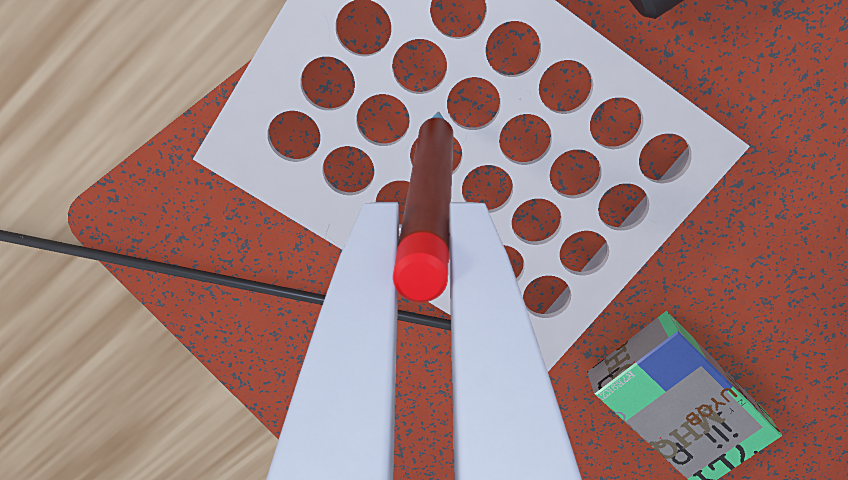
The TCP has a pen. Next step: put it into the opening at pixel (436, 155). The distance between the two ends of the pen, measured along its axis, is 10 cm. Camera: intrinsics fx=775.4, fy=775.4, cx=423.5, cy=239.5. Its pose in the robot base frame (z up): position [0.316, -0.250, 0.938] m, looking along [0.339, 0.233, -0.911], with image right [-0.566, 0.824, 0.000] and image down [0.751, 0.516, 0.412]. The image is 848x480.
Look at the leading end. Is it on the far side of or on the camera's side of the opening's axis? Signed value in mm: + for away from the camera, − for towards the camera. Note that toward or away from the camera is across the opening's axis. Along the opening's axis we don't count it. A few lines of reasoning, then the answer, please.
Leading end at (438, 113), opening at (436, 155)
Gap along the axis ≈ 2.2 mm
Pushed straight in, it lands at (438, 111)
Its miss has a component of 44.4 px towards the camera
Scale that way ≈ 3.43 px/mm
Offset = 44.4 / 3.43 = 12.9 mm
Answer: -12.9

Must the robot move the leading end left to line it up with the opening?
Yes

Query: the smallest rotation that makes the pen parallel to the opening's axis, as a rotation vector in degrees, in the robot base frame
[-2, -2, 0]

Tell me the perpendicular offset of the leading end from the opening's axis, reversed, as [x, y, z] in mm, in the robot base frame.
[11.0, 6.9, 0.0]

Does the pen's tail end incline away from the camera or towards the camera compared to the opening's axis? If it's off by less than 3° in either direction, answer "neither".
neither

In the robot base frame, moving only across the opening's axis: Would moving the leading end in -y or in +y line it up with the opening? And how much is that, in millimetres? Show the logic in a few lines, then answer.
Move right ≈ -1.3 mm, along [-0.61, 0.79, 0.00]
Move away from the camera ≈ 12.9 mm, along [0.79, 0.61, 0.00]
y: -1.3 × 0.79 + 12.9 × 0.61 = 6.8 mm
Answer: +y, 6.8 mm
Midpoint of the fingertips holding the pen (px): (423, 217)
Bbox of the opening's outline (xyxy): [410, 130, 462, 180]
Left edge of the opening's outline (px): (410, 157)
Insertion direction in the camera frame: [0.00, -0.41, 0.91]
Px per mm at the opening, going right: 3.5
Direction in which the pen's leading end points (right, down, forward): [0.05, -0.41, 0.91]
